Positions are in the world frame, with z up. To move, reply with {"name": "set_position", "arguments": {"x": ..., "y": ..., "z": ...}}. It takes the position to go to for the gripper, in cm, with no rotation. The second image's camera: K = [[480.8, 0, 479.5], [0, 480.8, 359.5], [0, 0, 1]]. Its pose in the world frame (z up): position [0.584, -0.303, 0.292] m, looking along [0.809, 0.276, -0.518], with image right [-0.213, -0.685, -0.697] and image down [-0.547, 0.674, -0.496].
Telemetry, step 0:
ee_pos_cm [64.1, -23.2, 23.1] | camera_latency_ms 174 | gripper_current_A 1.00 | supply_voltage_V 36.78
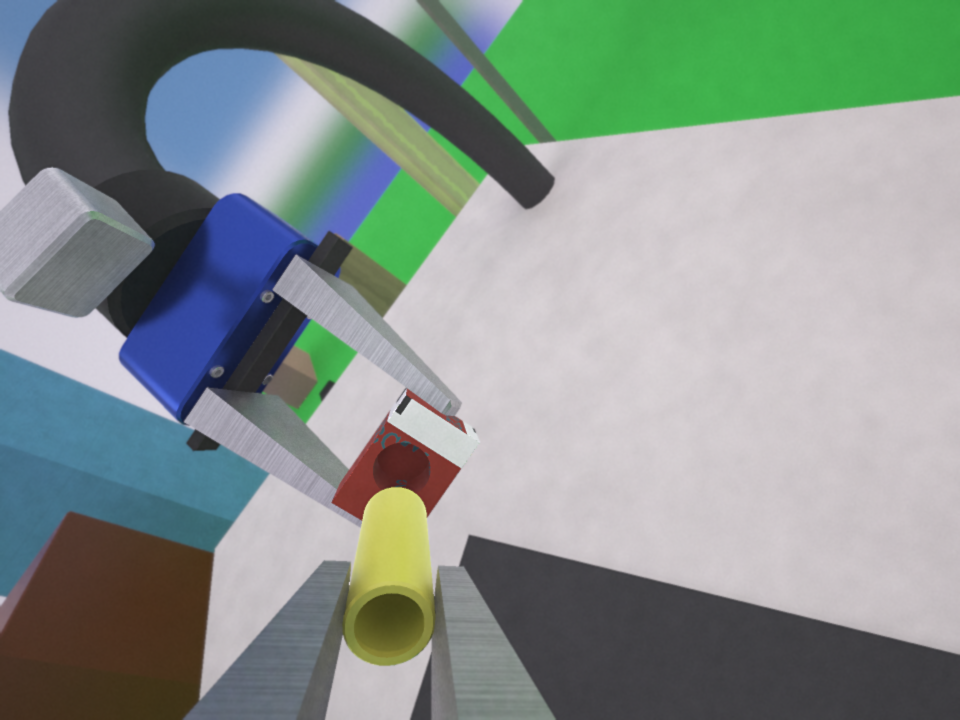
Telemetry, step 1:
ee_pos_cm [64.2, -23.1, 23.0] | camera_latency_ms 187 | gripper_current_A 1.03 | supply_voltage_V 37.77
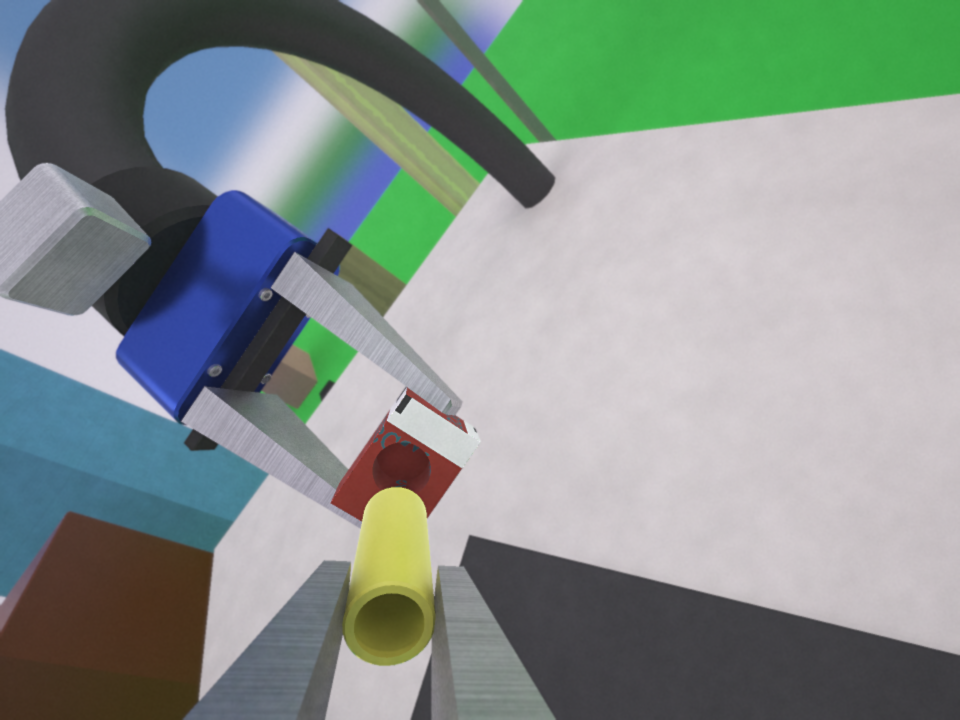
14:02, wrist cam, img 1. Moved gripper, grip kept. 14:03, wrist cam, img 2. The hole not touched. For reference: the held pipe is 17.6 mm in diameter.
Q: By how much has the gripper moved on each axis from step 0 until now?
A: [0.1, 0.1, -0.1]
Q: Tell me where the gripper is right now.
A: [64.2, -23.1, 23.0]
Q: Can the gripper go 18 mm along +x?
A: {"name": "set_position", "arguments": {"x": 66.0, "y": -23.1, "z": 23.0}}
